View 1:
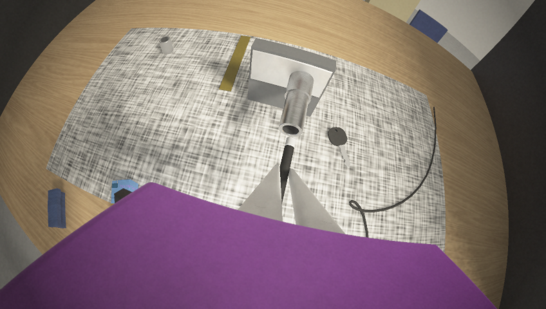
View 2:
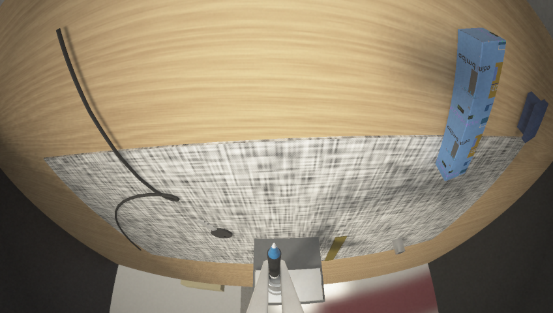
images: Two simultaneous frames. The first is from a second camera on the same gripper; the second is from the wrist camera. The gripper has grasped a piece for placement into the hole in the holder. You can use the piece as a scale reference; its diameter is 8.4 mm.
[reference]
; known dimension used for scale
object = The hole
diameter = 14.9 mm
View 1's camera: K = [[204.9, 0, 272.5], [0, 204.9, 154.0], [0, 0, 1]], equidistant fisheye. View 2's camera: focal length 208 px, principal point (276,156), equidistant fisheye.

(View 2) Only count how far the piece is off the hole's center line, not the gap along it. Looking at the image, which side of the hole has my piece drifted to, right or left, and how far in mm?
Left, 2 mm
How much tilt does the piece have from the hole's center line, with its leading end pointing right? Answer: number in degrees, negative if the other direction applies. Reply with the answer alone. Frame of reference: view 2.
-0.1
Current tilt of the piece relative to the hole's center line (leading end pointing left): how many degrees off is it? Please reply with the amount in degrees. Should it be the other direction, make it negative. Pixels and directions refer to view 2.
0.1
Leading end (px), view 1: (291,138)
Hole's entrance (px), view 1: (290,130)
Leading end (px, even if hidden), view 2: (274,274)
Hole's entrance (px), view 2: (277,276)
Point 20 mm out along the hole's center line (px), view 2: (277,271)
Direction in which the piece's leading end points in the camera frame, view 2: [-0.01, 0.68, 0.73]
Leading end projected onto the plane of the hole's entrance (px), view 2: (274,275)
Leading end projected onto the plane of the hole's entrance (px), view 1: (292,131)
